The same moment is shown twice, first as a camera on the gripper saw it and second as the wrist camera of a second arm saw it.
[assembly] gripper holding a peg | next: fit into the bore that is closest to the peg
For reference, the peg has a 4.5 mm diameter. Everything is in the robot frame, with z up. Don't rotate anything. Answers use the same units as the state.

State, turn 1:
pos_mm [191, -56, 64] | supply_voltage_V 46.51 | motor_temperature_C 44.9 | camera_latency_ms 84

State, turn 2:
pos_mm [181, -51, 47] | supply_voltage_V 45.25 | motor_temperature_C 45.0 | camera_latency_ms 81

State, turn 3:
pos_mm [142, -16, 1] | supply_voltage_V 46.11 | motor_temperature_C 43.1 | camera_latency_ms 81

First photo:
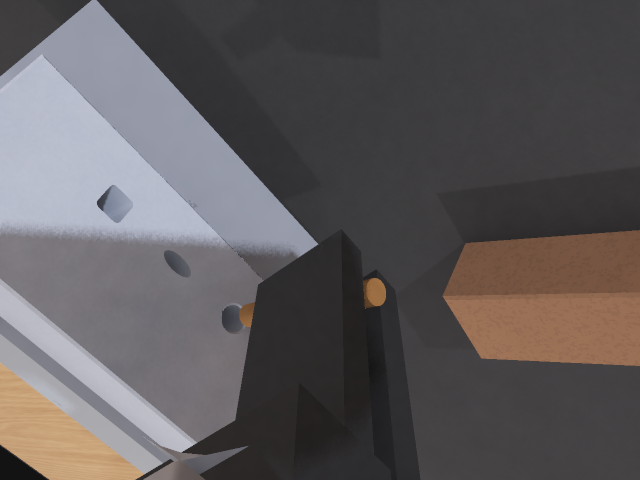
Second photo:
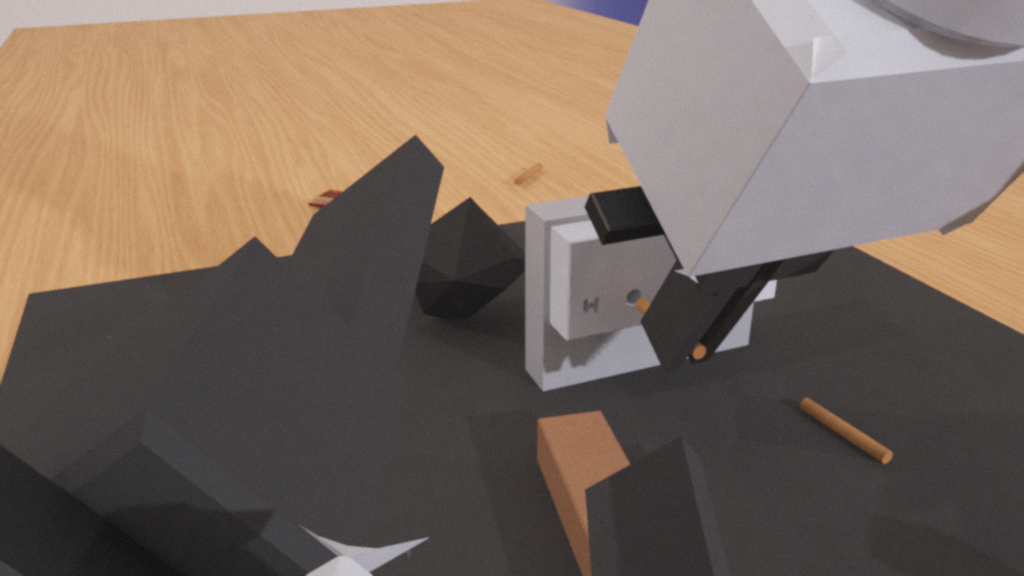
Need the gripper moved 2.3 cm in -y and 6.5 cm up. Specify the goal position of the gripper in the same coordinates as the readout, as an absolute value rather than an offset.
[142, -39, 66]
